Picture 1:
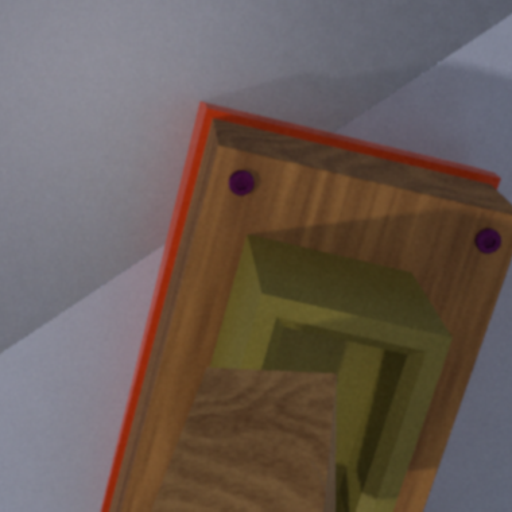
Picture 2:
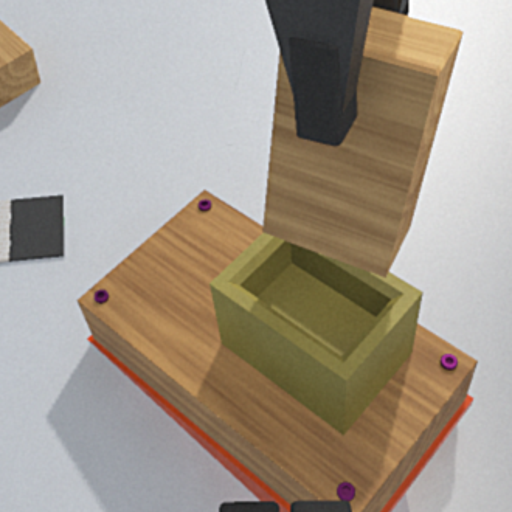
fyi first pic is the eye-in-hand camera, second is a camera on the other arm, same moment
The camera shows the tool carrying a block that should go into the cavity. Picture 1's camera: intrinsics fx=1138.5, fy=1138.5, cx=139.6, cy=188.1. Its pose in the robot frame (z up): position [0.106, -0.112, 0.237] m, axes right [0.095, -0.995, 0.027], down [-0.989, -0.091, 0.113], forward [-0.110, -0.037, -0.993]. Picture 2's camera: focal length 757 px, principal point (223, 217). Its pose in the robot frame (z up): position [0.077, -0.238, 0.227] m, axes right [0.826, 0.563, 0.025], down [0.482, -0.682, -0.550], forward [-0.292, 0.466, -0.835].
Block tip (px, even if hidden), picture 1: (271, 465)
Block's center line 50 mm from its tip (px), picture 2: (370, 44)
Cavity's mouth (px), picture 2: (314, 287)
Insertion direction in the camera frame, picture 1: [0.01, -0.27, 0.96]
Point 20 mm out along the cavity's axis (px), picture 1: (339, 503)
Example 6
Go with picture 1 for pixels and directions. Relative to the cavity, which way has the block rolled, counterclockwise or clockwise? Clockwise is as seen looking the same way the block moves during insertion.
Counterclockwise
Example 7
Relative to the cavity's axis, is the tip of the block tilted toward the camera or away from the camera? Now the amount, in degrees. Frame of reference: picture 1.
Away, 5 deg
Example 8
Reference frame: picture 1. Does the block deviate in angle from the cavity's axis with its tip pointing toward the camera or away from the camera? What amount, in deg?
Away, 5 deg
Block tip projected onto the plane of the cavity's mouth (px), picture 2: (335, 263)
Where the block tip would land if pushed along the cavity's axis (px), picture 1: (264, 425)
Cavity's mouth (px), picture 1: (319, 435)
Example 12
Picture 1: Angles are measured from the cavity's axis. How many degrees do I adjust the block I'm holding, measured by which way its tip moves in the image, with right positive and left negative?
-10°
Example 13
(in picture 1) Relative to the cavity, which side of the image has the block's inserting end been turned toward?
Right
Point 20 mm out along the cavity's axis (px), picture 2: (313, 237)
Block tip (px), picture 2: (336, 232)
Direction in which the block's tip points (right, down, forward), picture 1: [0.20, -0.22, 0.95]
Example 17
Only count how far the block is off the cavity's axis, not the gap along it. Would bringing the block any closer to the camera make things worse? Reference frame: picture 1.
Yes
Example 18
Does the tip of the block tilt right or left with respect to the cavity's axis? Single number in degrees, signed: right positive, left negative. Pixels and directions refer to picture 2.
-7
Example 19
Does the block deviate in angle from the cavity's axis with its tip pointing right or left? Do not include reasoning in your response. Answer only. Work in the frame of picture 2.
Left
